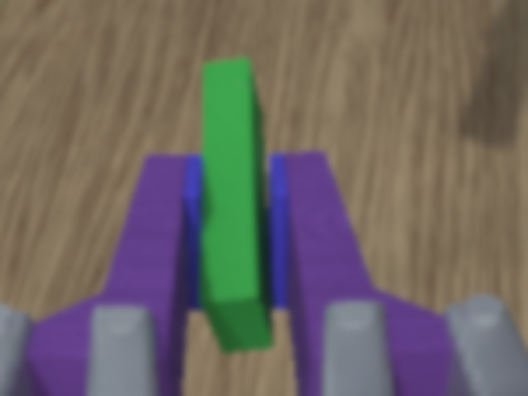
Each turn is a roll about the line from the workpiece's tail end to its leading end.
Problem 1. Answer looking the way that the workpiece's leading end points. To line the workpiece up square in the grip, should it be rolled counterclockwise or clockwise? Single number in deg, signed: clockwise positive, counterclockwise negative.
10

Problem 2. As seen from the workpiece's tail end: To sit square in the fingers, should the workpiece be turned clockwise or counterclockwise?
clockwise
